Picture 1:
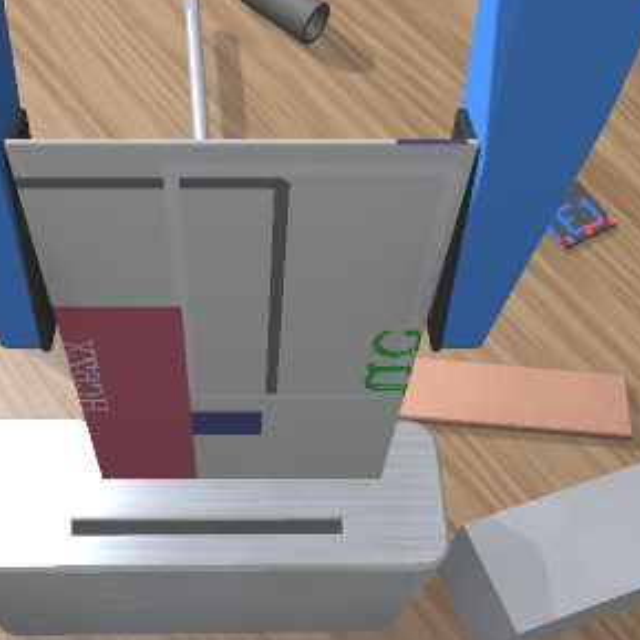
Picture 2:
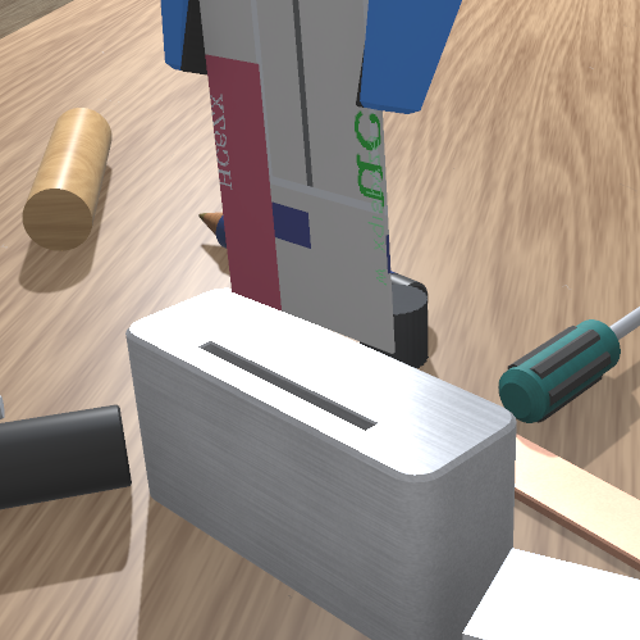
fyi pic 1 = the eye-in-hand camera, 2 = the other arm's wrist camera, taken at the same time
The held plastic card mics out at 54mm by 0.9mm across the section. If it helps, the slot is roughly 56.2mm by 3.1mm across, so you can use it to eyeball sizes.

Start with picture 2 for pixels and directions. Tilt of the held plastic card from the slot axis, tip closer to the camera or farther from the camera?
Closer
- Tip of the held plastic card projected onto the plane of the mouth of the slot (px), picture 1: (236, 509)
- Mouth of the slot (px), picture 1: (209, 526)
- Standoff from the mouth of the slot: 16 mm
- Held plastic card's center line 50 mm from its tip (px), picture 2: (289, 94)
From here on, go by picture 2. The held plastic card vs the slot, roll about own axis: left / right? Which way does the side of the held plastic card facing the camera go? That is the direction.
Left
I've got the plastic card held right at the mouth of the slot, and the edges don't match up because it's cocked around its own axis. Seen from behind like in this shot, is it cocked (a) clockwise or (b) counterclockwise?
a
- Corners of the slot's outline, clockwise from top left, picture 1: (73, 519), (342, 519), (344, 532), (72, 533)
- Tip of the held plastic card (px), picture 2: (308, 321)
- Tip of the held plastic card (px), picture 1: (241, 477)
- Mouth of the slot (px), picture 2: (282, 382)
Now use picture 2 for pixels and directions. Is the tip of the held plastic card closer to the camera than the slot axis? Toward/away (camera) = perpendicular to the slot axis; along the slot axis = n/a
Yes
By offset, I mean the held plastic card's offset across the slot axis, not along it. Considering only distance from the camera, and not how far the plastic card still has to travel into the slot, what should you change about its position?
Move it farther from the camera
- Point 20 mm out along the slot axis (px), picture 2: (276, 303)
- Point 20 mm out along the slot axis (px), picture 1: (213, 487)
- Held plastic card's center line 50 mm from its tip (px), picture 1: (241, 326)
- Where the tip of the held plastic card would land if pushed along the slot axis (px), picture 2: (312, 384)
